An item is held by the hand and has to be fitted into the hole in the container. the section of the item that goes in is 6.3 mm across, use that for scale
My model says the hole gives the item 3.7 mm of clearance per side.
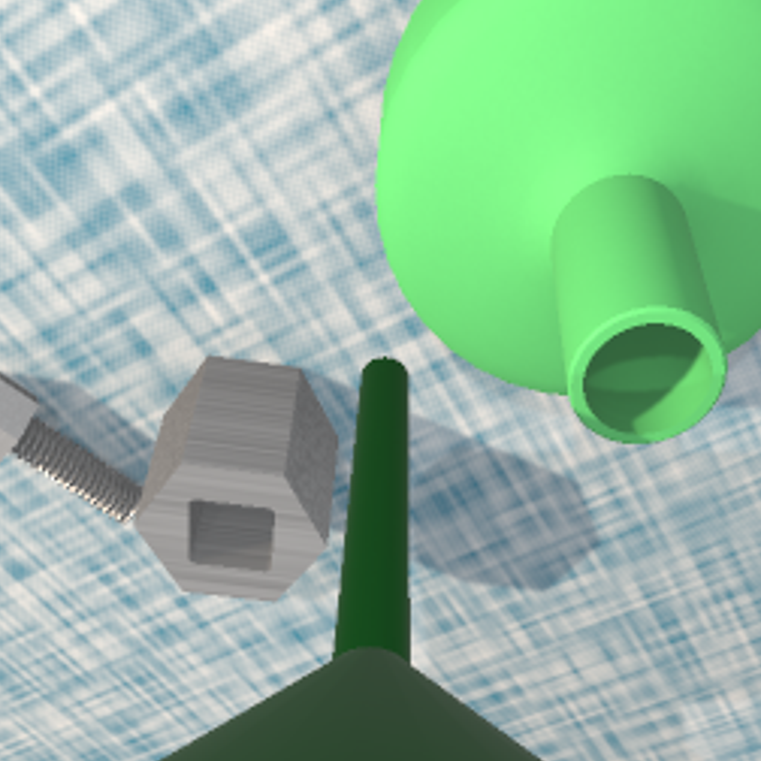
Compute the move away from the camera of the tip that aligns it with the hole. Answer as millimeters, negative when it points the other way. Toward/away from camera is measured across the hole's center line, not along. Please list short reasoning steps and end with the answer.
Tip at (385, 378), hole at (647, 381)
Gap along the axis ≈ 3.5 mm
Pushed straight in, it lands at (386, 360)
Its miss has a component of 46.5 px towards the camera
Scale that way ≈ 8.16 px/mm
Offset = 46.5 / 8.16 = 5.7 mm
So: 5.7

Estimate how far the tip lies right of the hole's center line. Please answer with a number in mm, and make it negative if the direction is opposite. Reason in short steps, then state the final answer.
Tip at (385, 378), hole at (647, 381)
Gap along the axis ≈ 3.5 mm
Pushed straight in, it lands at (386, 360)
Its miss has a component of 258.8 px left
Scale that way ≈ 9.43 px/mm
Offset = 258.8 / 9.43 = 27.4 mm
So: -27.4
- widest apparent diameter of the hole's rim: 132 px
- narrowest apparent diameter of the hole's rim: 107 px
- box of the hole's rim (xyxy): [583, 323, 712, 434]
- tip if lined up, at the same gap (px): (650, 399)
